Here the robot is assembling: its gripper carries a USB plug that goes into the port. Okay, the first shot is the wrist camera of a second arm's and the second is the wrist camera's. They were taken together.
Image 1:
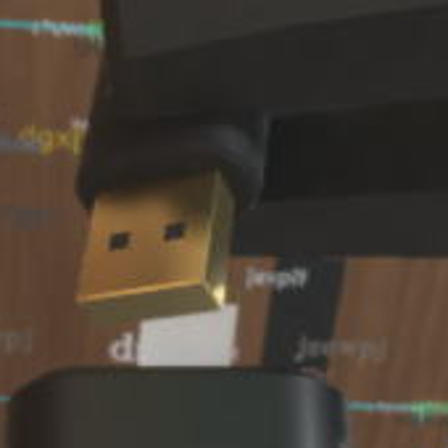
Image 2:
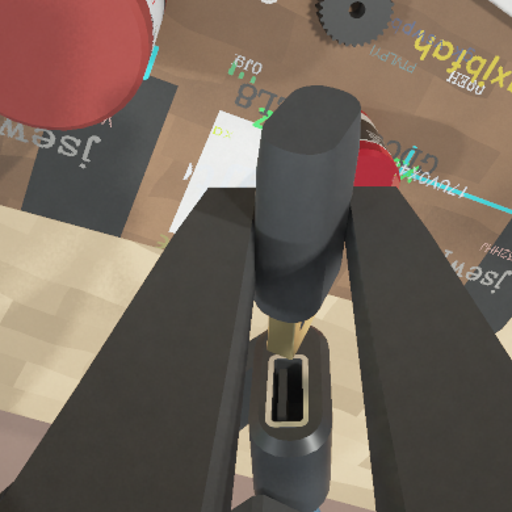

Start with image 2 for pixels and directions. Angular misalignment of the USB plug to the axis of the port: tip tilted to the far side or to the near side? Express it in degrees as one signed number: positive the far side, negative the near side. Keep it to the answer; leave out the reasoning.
8

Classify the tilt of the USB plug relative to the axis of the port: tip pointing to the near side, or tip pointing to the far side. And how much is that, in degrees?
8° to the far side

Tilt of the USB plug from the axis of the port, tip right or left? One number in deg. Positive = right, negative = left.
-4

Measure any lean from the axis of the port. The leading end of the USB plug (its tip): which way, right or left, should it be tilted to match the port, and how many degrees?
Right, 4°

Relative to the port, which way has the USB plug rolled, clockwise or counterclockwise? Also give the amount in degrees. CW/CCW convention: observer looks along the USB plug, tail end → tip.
23° clockwise

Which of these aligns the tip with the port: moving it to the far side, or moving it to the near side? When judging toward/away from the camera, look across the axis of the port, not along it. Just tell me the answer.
near side

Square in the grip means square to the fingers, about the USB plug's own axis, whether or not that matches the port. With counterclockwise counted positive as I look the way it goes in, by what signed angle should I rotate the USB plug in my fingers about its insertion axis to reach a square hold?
24°

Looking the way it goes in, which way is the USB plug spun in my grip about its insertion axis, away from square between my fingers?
Clockwise
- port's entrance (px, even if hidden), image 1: [210, 392]
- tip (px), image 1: [148, 306]
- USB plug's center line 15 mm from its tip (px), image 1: [169, 170]
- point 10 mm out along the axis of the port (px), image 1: [207, 287]
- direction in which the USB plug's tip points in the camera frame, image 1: [-0.12, 0.89, -0.44]
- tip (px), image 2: [294, 327]
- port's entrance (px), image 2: [287, 388]
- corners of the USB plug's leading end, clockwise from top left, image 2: [296, 297], [320, 306], [291, 361], [266, 350]
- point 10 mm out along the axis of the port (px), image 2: [286, 346]
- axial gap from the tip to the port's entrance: 9 mm
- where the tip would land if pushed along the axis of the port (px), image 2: [294, 364]
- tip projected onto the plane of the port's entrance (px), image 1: [148, 399]
